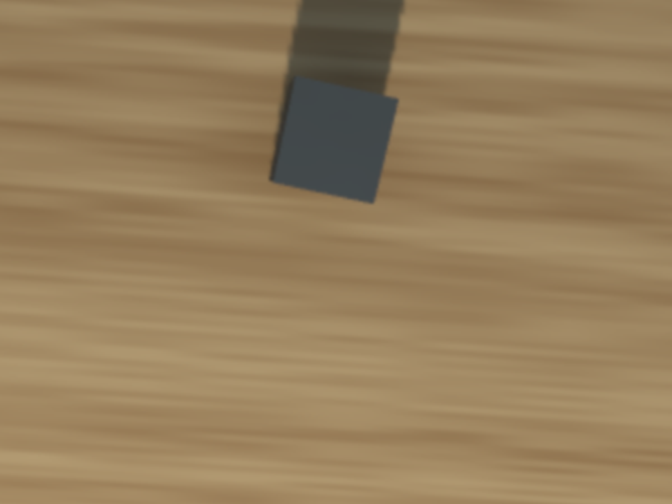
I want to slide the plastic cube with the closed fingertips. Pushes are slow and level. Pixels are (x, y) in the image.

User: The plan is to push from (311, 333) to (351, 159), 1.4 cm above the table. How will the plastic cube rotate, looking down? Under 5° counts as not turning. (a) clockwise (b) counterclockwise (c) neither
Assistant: b
